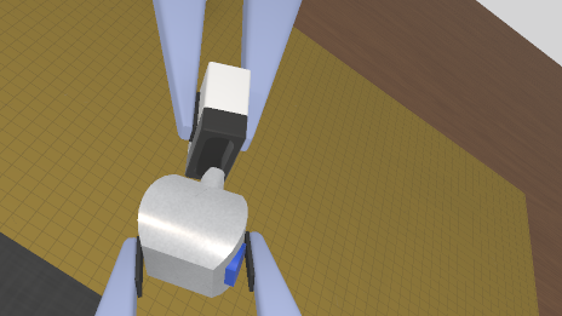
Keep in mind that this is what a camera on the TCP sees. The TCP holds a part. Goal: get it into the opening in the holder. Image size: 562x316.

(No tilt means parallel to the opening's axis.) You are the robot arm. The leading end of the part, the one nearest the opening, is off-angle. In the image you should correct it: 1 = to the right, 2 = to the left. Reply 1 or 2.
2
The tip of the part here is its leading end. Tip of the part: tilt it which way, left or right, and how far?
15.2° to the left
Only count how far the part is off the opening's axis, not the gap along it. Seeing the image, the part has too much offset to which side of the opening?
The right
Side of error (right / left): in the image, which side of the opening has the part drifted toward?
Right
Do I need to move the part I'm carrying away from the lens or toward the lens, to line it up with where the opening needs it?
I need to move it away from the lens.
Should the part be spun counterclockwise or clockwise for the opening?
Clockwise
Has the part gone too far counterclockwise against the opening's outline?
Yes
